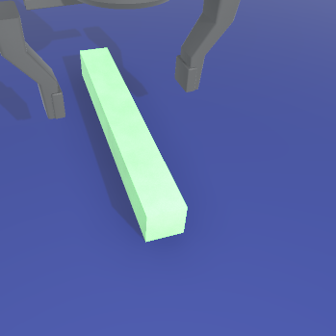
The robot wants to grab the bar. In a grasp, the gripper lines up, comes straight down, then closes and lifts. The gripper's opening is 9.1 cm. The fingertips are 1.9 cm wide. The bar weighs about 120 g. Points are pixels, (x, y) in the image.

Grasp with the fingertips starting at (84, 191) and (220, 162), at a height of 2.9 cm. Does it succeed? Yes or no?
No
